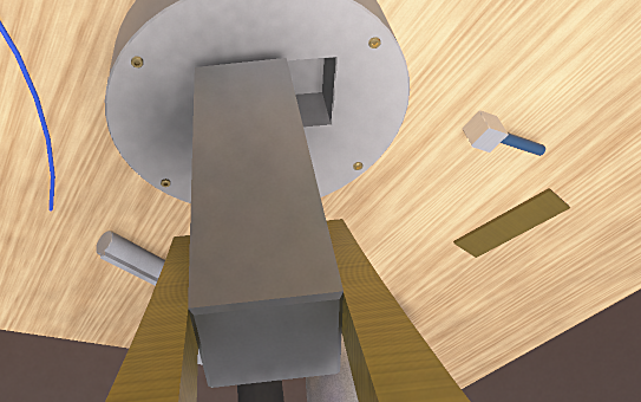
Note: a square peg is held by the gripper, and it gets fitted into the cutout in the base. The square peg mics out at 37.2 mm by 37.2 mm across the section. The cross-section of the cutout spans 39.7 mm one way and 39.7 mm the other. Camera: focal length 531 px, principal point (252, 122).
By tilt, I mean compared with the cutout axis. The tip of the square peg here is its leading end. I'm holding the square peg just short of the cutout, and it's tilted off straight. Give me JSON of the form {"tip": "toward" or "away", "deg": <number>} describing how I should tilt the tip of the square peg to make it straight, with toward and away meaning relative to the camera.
{"tip": "toward", "deg": 5.7}
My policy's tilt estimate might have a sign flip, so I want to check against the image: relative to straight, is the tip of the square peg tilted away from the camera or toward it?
The tip is tilted away from the camera.
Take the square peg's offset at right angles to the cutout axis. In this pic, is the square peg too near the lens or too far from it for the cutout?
Too near
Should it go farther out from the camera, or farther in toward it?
Farther out from the camera, 11.4 mm.
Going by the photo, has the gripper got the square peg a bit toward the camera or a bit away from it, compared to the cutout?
A bit toward the camera, 11.4 mm.
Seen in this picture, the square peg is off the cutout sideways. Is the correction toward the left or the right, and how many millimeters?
Toward the right, 20.0 mm
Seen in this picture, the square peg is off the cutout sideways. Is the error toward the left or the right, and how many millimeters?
Toward the left, 20.0 mm
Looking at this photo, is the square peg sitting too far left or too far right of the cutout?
It's sitting too far left.
